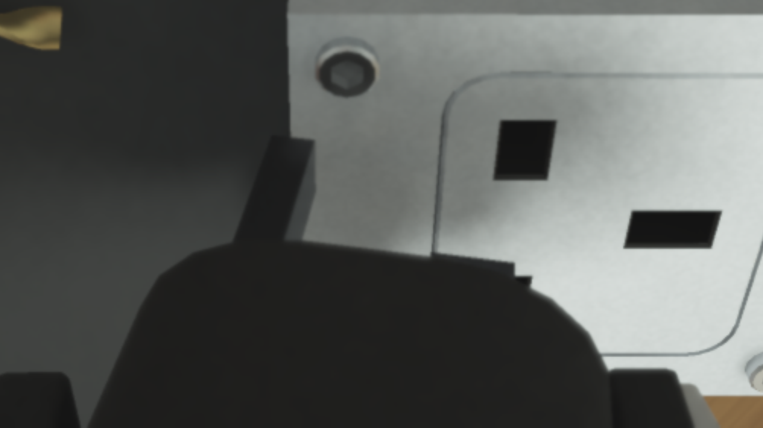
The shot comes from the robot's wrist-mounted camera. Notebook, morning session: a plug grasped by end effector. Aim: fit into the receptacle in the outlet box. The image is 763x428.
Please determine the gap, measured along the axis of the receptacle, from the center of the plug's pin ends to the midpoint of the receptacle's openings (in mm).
8.5 mm
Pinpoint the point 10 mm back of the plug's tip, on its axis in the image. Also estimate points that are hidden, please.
(379, 340)
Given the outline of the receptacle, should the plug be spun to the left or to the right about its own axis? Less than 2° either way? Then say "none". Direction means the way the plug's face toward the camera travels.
none
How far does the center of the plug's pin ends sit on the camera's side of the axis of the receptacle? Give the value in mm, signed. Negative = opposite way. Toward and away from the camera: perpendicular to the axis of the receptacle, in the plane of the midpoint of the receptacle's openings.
9.6
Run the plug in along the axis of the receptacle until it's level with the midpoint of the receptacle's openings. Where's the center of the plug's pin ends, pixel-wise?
(389, 197)
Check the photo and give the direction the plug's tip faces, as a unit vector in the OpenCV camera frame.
[0.16, -0.53, 0.83]
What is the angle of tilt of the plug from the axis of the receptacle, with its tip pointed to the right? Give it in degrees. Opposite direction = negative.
10
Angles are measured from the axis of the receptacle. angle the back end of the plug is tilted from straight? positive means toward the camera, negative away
+3°
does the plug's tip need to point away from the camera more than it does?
no
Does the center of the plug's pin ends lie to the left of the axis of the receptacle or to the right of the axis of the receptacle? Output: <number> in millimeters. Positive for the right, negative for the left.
-21.2
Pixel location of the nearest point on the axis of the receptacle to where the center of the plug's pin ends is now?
(621, 290)
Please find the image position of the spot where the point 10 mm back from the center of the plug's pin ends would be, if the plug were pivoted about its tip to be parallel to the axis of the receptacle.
(399, 342)
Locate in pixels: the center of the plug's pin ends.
(393, 258)
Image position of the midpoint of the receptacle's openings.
(602, 229)
